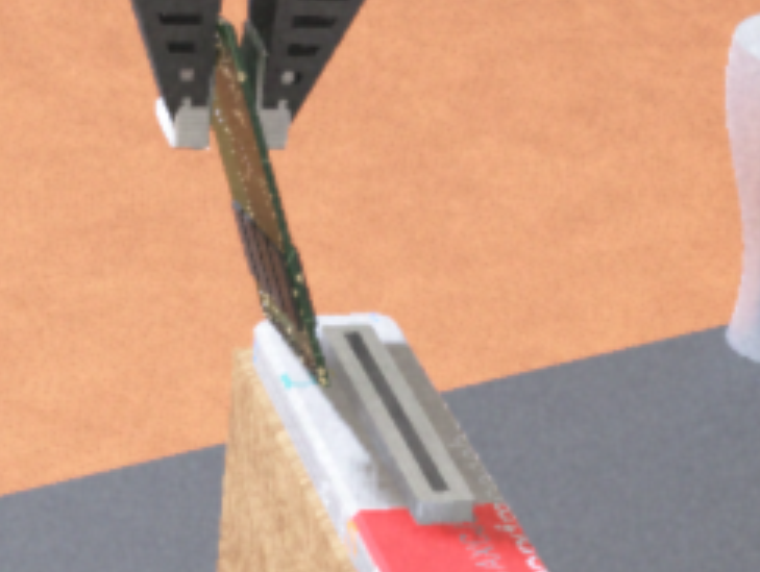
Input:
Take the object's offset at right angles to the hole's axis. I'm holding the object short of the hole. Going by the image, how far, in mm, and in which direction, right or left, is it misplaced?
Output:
18.4 mm, left

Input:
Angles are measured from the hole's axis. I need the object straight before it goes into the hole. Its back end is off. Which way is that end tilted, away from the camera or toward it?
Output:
Away from the camera.

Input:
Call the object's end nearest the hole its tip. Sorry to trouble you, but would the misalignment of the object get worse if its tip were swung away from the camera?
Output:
No

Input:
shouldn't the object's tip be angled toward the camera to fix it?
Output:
no

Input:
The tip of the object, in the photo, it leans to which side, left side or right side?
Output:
right

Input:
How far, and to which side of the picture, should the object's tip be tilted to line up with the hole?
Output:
19° to the left

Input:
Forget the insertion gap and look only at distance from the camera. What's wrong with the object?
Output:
Too far from the camera.
